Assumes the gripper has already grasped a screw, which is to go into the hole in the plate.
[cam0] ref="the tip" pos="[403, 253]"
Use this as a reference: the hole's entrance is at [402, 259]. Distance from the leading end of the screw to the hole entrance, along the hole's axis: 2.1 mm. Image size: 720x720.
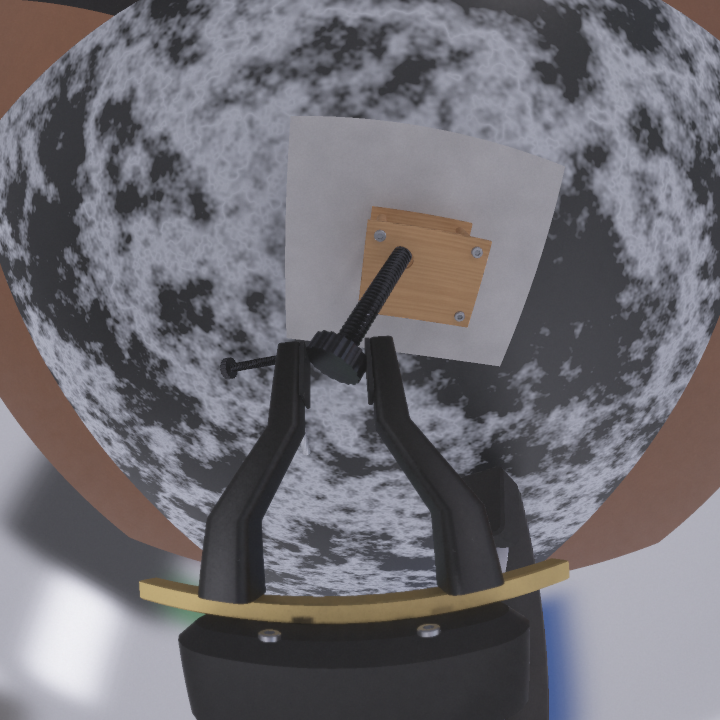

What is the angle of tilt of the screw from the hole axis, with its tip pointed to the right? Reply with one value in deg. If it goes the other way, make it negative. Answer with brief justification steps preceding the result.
Tip at [403, 253]
50 mm back along its center line: [339, 353]
If it were straight, that would be at [410, 313]
The difference has a component of 80.5 px to the left
At about 3.58 px/mm, that's 80.5 / 3.58 = 22.5 mm
Its rear end leans asin(22.5 / 50) = 27° that way, so its tip points to the right
Final answer: 27
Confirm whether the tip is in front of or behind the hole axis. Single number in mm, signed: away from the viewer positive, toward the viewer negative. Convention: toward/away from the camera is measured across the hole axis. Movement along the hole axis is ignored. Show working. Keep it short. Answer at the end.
Tip at [403, 253], hole at [402, 259]
Gap along the axis ≈ 2.1 mm
Pushed straight in, it lands at [402, 252]
Its miss has a component of 7.2 px toward the viewer
Scale that way ≈ 2.37 px/mm
Offset = 7.2 / 2.37 = 3.0 mm
Final answer: -3.0
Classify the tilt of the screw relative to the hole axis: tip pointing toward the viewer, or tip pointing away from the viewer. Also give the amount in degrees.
Toward, 20°
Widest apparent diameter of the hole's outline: 22 px
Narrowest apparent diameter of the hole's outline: 21 px
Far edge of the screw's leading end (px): [405, 261]
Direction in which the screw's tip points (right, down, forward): [0.46, -0.79, 0.42]
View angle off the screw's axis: 45°
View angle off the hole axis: 18°
